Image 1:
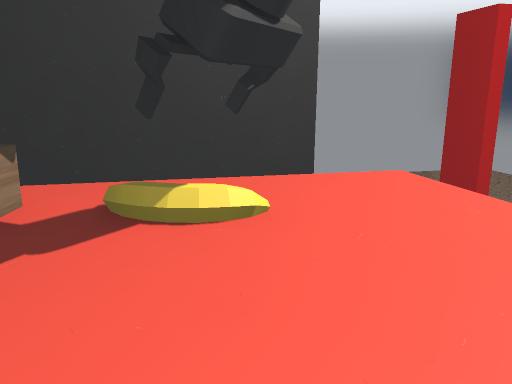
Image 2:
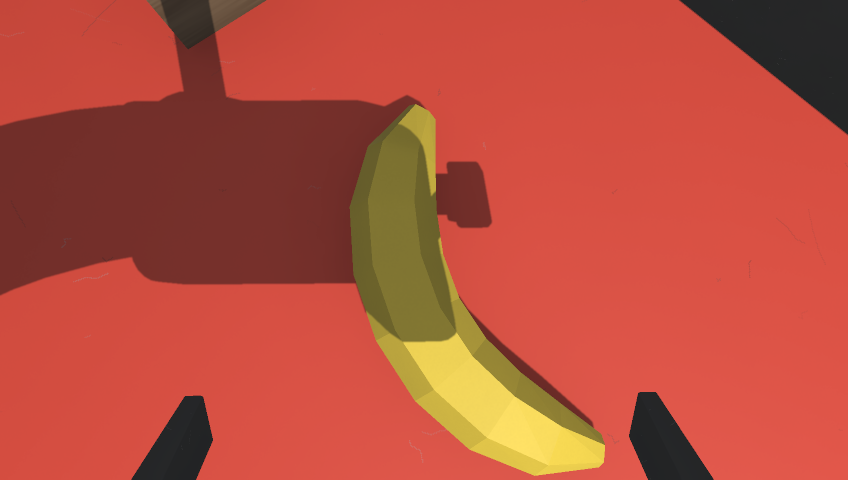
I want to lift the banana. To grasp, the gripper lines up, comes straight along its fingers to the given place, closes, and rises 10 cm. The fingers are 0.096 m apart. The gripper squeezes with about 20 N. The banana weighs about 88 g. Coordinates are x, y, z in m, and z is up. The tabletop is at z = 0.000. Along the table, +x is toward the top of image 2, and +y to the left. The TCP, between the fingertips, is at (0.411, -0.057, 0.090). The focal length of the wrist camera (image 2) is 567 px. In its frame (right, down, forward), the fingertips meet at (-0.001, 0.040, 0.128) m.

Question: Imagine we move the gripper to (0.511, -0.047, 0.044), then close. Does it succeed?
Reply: No

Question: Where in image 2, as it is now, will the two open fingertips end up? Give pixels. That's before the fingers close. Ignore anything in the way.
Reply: (246, 83) and (534, 81)

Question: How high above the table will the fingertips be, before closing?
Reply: 0.044 m

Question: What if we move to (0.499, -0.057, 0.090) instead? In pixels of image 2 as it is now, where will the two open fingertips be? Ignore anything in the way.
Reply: (228, 48) and (613, 47)

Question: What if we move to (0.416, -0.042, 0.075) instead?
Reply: (173, 388) and (552, 385)

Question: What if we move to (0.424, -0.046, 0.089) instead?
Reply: (168, 359) and (584, 356)

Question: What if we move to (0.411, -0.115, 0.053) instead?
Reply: (456, 397) and (783, 394)
